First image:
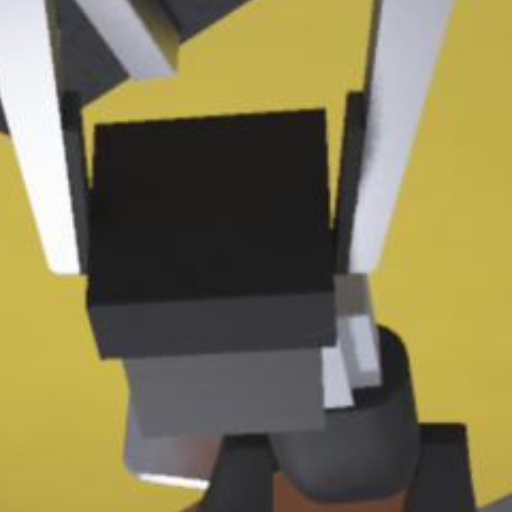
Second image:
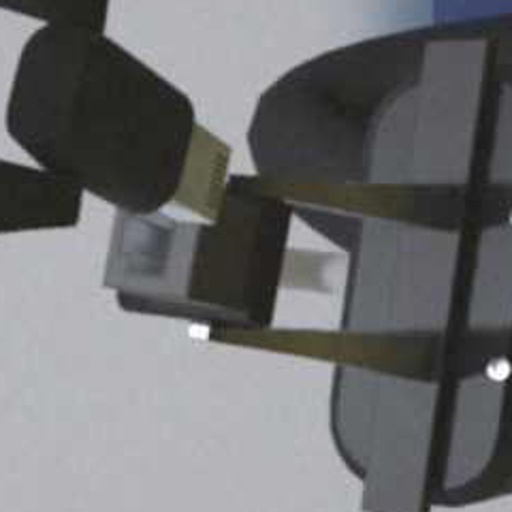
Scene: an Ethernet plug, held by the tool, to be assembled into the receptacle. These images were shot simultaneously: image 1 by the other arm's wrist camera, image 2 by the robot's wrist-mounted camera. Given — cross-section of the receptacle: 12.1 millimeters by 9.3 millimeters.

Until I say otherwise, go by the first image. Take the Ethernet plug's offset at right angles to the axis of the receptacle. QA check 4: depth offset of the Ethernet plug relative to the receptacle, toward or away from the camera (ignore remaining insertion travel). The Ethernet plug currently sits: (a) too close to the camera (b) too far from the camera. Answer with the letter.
b
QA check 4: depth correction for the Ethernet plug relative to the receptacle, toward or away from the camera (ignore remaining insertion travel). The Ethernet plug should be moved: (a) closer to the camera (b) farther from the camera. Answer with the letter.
a
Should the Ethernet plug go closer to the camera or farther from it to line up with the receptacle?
Closer
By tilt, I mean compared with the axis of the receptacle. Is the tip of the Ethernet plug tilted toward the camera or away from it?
toward
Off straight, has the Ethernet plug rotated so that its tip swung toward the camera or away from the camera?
Toward the camera
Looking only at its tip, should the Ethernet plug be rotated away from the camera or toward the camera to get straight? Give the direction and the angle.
Away from the camera, 3°
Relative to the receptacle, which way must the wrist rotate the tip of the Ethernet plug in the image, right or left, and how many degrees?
Right, 6 degrees
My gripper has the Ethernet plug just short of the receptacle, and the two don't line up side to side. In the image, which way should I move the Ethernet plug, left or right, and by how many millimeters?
Left, 8.7 mm
